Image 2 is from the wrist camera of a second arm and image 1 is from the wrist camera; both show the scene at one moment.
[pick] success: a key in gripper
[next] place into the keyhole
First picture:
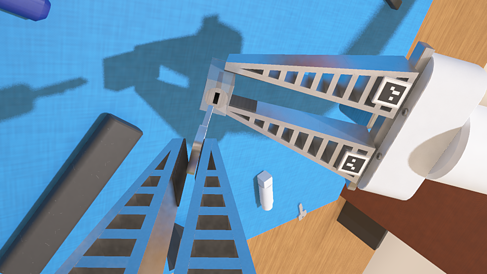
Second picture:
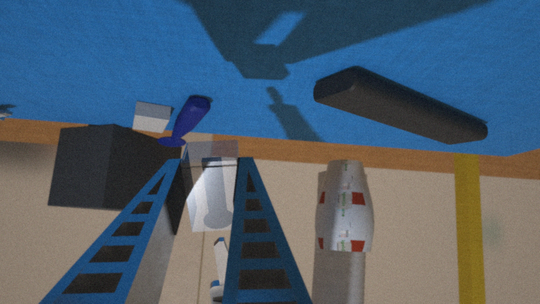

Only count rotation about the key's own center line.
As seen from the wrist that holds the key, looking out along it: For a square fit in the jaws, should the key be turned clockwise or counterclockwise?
Counterclockwise
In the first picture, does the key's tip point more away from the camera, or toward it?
Away
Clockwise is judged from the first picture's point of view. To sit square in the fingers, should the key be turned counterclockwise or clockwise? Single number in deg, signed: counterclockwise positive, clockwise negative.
+16
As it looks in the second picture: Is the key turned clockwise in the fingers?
No
